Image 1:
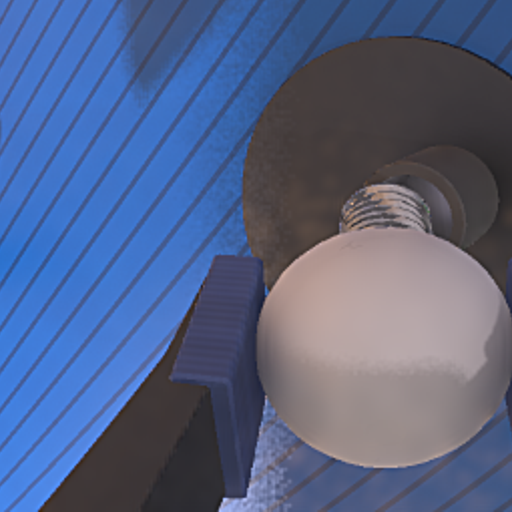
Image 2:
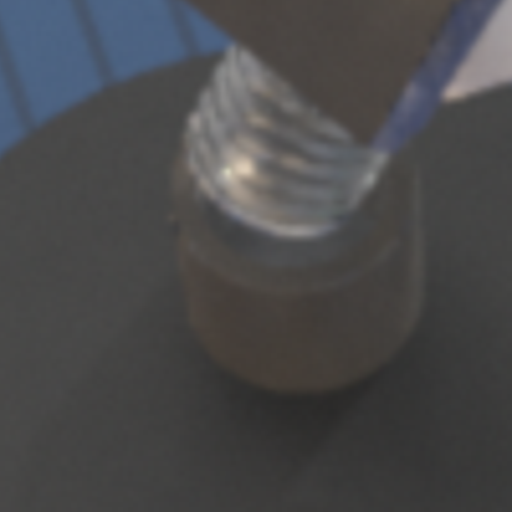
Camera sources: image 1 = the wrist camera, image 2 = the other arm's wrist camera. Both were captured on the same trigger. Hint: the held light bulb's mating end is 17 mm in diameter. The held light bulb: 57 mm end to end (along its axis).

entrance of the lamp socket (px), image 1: [408, 218]
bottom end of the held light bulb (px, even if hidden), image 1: [385, 219]
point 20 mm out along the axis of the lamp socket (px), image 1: [359, 246]
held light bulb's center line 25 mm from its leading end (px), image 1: [385, 295]
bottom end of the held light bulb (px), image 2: [268, 171]
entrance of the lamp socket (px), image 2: [293, 182]
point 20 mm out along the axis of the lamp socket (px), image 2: [281, 61]
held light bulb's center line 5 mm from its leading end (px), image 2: [290, 134]
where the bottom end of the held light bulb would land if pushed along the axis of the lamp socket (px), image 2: [271, 199]
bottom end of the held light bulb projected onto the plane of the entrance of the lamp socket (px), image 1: [396, 213]
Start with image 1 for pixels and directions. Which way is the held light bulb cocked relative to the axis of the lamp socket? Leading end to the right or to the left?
left
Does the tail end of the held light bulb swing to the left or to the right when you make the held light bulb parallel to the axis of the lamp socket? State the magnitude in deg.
left, 25°
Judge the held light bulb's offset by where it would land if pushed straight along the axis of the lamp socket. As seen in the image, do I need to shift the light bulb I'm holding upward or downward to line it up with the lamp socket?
downward
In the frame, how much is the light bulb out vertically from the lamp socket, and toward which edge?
1 mm, toward the top edge
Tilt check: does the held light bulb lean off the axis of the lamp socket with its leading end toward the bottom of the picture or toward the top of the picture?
up
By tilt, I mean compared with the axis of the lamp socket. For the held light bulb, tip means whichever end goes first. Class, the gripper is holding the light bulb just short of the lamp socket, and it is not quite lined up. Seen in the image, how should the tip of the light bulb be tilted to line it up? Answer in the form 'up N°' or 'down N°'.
down 15°
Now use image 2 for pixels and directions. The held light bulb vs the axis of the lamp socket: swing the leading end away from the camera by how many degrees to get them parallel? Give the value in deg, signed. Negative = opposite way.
12
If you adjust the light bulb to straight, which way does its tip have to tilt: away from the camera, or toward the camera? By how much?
Away from the camera, 12 degrees
